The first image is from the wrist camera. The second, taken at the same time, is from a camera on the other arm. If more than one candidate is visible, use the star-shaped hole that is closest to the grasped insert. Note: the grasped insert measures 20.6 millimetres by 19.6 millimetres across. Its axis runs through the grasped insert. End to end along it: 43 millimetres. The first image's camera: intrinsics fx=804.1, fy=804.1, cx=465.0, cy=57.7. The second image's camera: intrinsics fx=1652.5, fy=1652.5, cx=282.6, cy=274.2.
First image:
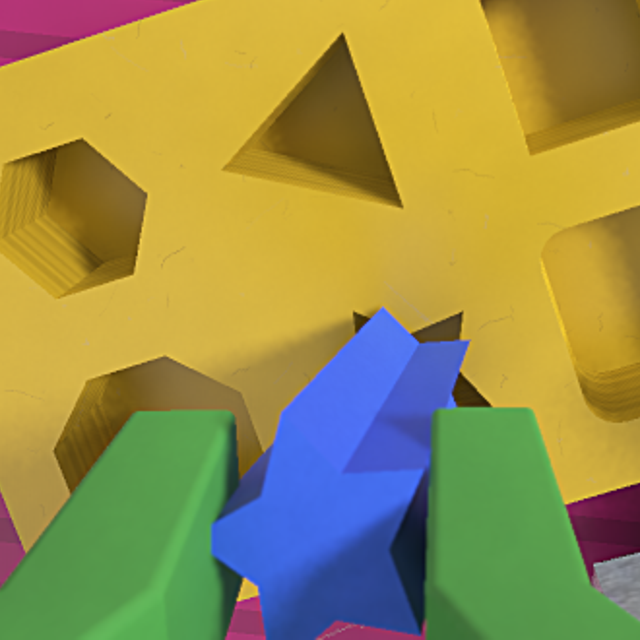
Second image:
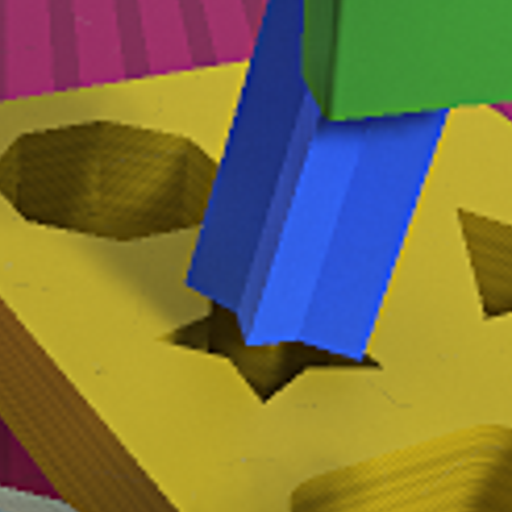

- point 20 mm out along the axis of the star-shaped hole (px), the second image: (292, 168)
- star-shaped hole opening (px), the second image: (271, 333)
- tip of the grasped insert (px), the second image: (282, 312)
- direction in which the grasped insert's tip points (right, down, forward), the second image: [-0.28, 0.87, 0.40]
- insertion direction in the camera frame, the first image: [0.02, -0.10, 0.99]
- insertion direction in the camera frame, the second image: [-0.11, 0.85, 0.52]
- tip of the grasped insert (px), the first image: (405, 385)

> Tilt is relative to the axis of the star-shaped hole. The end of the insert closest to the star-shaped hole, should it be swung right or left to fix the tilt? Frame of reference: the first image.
It should be swung left.

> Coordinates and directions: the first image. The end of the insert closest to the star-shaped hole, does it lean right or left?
It leans right.
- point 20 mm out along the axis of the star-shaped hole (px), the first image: (393, 472)
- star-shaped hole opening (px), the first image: (408, 383)

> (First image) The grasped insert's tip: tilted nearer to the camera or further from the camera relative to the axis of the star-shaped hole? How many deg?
further, 11°

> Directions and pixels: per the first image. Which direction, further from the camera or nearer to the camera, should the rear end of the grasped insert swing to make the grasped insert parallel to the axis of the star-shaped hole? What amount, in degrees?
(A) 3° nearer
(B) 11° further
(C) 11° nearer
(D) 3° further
B
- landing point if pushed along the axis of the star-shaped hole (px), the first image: (406, 376)

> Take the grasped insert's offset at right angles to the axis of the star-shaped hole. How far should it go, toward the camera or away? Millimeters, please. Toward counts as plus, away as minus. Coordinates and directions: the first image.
-0.9 mm

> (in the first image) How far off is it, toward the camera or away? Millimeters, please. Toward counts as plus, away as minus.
+0.9 mm
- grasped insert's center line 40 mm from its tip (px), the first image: (327, 525)

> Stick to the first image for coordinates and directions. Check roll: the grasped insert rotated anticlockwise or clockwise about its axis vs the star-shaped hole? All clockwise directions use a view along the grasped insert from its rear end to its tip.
clockwise

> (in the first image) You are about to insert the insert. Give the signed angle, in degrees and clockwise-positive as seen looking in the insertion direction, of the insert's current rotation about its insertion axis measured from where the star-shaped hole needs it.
+18°
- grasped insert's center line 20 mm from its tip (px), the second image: (337, 141)
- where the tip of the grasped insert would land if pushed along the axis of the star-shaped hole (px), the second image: (279, 331)
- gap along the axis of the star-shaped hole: 2.5 mm

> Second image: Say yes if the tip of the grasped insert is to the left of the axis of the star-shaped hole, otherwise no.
no
